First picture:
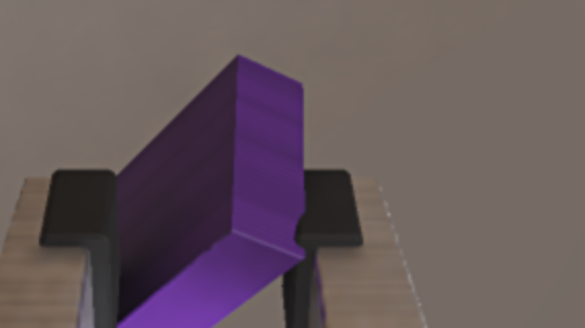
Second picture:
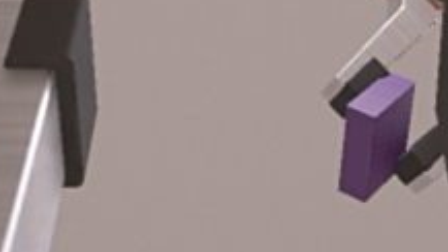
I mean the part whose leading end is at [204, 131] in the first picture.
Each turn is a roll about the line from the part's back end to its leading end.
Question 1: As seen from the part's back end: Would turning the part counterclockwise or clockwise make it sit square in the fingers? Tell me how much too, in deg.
32° counterclockwise
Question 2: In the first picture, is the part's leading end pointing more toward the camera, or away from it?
Away
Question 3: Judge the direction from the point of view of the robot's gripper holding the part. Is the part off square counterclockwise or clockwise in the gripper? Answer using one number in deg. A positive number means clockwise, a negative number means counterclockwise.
32
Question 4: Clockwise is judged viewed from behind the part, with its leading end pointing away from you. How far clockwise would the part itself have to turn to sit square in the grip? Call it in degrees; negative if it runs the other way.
-32
